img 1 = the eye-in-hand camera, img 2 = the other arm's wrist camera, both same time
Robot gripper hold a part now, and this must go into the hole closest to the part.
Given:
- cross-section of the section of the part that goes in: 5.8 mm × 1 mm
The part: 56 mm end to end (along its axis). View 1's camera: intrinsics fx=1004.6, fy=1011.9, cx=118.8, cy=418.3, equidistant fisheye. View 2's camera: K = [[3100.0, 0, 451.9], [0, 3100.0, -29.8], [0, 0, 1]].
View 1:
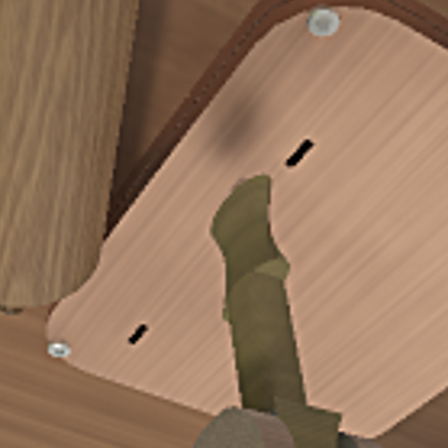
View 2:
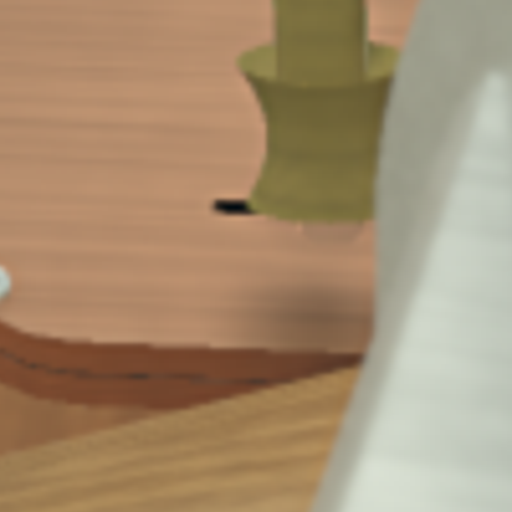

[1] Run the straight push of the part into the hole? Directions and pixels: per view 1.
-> Not yet. Tilt the part's back end 7.0° left, pivoting on its tip. Move the part 10.1 mm right and 3.4 mm to the near side. Then slide it straight in.
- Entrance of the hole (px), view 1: (299, 154)
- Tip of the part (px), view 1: (236, 185)
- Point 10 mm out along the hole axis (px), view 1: (302, 199)
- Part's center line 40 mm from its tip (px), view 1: (273, 398)
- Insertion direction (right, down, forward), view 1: [0.07, -0.85, 0.53]
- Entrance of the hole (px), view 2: (246, 207)
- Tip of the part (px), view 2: (332, 240)
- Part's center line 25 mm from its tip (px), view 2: (321, 32)
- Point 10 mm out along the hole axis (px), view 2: (246, 136)
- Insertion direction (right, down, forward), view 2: [-0.05, 0.72, 0.69]
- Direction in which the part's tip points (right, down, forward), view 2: [0.02, 0.79, 0.61]
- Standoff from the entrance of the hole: 3.1 mm
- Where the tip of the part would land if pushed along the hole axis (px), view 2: (332, 262)
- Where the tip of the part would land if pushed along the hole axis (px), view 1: (236, 171)
